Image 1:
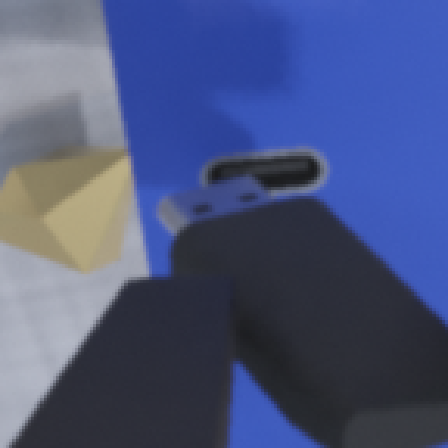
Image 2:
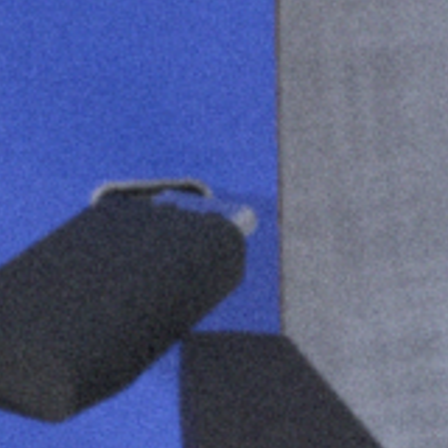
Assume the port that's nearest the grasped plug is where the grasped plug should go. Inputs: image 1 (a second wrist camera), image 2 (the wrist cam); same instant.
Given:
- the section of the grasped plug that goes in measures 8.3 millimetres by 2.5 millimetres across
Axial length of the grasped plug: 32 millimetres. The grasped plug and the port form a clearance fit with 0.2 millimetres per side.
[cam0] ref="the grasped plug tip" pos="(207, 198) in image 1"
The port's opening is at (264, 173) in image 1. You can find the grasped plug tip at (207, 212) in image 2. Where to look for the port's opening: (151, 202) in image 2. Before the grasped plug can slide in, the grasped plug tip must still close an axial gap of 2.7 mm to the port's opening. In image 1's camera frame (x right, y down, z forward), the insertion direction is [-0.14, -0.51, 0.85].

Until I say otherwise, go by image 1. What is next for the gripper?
Tilt the grasped plug's tail end 24.6° left, pivoting on its tip. Twist it 5.4° counterclockwise, as seen from its tail end. Move the grasped plug 4.2 mm right and 0.7 mm to the near side. Then push it straight in.
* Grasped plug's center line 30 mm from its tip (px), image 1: (398, 404)
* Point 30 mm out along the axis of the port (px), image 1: (269, 391)
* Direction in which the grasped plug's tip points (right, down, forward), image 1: [-0.54, -0.47, 0.70]
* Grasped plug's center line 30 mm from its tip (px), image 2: (17, 360)
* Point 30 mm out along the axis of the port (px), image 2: (148, 384)
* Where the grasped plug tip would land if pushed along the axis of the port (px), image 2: (206, 198)
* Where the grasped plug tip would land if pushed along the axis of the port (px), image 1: (207, 181)
